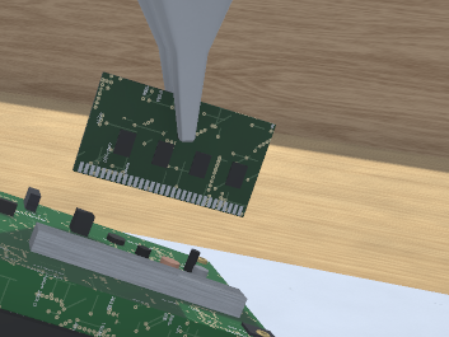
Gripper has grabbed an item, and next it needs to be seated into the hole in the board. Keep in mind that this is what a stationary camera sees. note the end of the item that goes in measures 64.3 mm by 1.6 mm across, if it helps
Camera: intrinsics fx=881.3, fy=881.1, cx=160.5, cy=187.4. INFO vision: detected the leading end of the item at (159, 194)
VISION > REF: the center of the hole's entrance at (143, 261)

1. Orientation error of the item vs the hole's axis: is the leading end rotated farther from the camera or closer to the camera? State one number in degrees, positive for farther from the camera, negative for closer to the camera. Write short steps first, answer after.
If it were straight, the item would be seen about 82° from end-on
It's seen about 78° from end-on
Its back end leans 82 - 78 = 4° closer to the camera, so its leading end points farther from the camera
Answer: 4
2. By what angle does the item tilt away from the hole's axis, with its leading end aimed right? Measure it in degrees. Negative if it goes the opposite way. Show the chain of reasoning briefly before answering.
Leading end at (159, 194)
10 mm back along its center line: (168, 167)
If it were straight, that would be at (170, 168)
The difference has a component of 1.7 px left
At about 2.85 px/mm, that's 1.7 / 2.85 = 0.6 mm
Its back end leans asin(0.6 / 10) = 3° that way, so its leading end points right
Answer: 3
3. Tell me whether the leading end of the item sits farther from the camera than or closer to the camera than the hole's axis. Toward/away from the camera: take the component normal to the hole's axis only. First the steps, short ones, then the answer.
Leading end at (159, 194), hole at (143, 261)
Gap along the axis ≈ 17.4 mm
Pushed straight in, it lands at (141, 239)
Its miss has a component of 19.2 px farther from the camera
Scale that way ≈ 0.63 px/mm
Offset = 19.2 / 0.63 = 30.5 mm
Answer: Farther
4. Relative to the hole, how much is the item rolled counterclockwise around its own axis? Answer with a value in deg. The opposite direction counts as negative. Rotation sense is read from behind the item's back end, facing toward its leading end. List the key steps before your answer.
Across its leading end, its midline runs from (75, 171) to (239, 216)
Matched to the hole, that would run from (75, 171) to (239, 216)
So it's rolled about 0°
Answer: 0
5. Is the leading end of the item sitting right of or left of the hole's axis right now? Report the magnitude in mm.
Left, 3.4 mm
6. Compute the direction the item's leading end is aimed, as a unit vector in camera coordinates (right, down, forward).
[-0.31, 0.93, 0.19]
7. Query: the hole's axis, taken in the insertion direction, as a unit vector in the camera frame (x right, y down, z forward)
[-0.37, 0.92, 0.14]
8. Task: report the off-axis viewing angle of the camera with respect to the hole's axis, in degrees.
77°
